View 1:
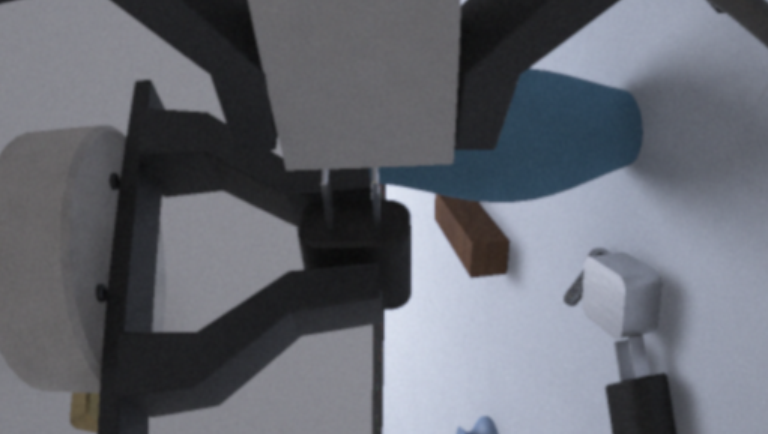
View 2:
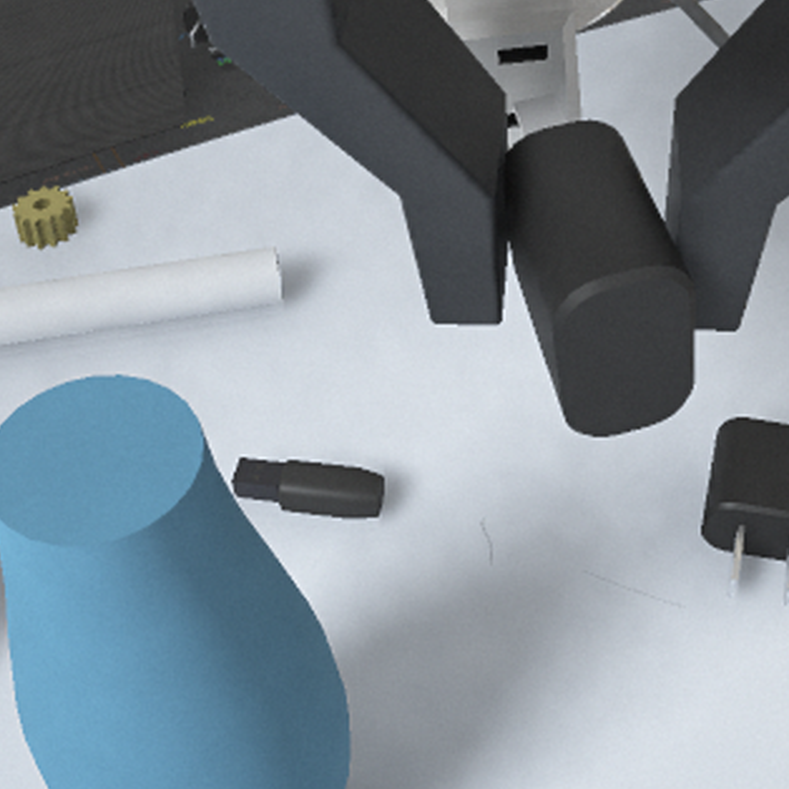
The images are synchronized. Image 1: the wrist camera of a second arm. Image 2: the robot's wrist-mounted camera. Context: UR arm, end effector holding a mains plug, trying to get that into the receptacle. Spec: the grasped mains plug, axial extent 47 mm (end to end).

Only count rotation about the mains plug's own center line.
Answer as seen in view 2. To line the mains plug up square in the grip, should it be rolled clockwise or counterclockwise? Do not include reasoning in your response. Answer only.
clockwise

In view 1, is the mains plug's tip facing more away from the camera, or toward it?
toward

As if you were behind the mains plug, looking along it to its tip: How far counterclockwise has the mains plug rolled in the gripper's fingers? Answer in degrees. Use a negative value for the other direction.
5
